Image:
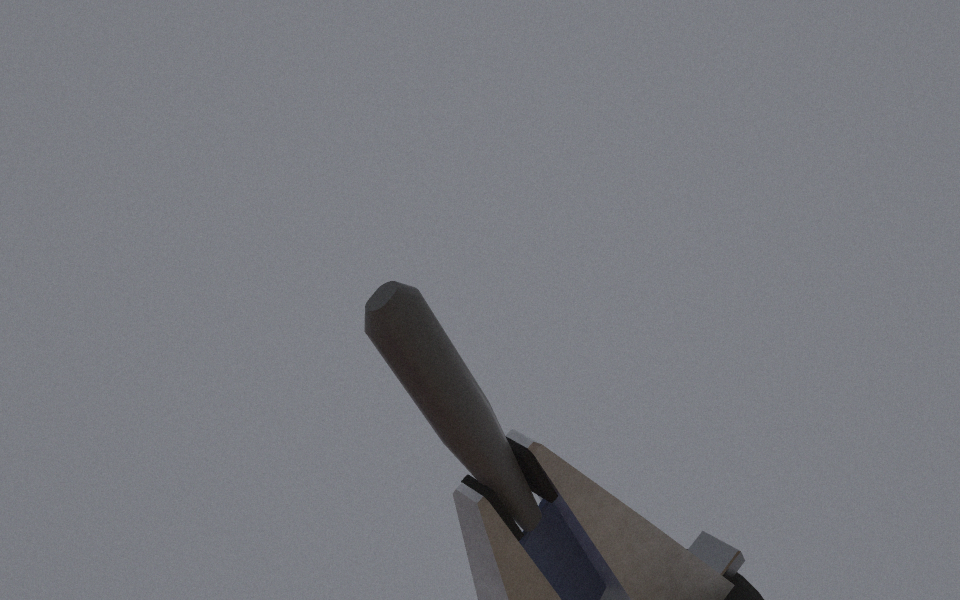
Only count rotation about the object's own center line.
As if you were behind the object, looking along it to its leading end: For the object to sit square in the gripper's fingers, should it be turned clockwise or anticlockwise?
Anticlockwise
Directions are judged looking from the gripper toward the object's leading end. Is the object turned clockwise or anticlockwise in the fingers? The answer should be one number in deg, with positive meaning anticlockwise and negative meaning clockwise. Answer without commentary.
-12
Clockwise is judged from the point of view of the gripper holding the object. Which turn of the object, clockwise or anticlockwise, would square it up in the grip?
Anticlockwise
